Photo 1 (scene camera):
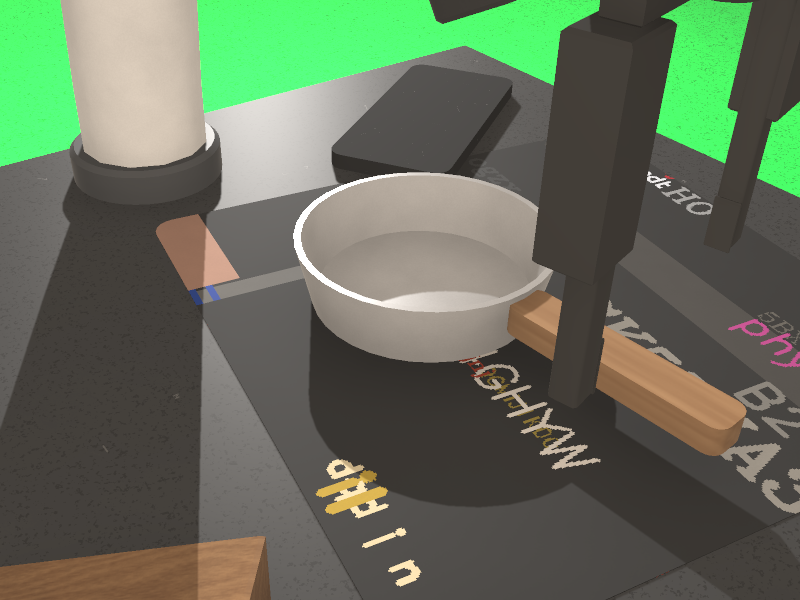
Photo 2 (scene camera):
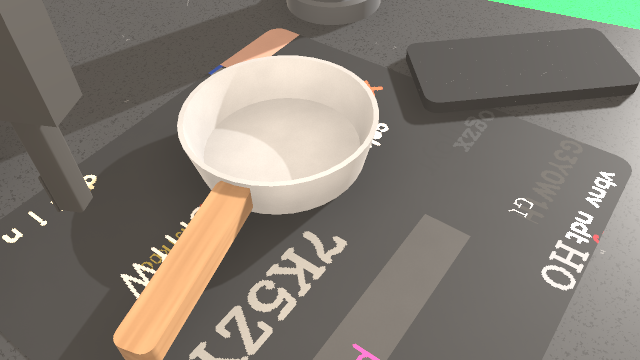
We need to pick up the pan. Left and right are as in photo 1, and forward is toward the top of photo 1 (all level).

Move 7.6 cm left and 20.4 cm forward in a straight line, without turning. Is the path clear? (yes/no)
yes
